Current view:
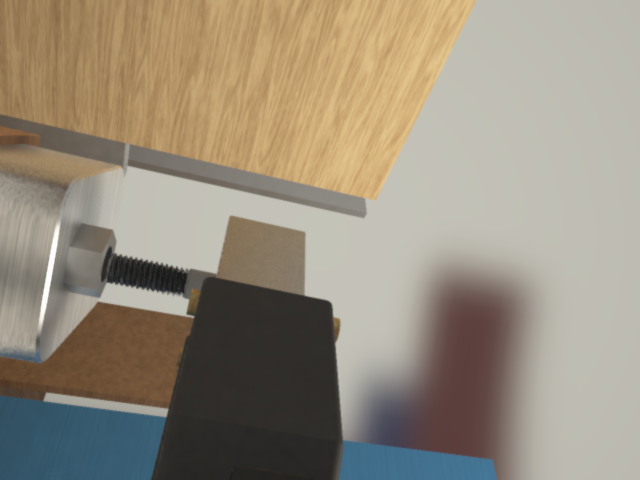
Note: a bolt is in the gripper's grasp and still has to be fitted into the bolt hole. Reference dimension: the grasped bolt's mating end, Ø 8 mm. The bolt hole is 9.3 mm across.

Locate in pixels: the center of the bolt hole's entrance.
[106, 264]
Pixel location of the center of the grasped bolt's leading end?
[109, 267]
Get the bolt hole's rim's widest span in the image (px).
37 px
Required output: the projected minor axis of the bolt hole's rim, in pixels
7 px
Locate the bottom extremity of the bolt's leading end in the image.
[106, 282]
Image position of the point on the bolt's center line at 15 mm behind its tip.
[170, 279]
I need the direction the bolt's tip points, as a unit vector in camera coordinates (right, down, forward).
[-0.96, -0.21, -0.16]
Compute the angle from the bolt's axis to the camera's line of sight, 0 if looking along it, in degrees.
80°
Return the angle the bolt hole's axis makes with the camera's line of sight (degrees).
80°
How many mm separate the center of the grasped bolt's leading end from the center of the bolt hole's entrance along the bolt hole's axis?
1.1 mm
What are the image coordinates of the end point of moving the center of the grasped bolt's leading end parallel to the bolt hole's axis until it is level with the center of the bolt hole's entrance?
[105, 266]
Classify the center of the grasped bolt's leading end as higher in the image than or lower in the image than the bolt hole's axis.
lower
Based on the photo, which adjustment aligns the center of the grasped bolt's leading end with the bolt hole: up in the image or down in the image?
up
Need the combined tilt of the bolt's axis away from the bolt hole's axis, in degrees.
0°
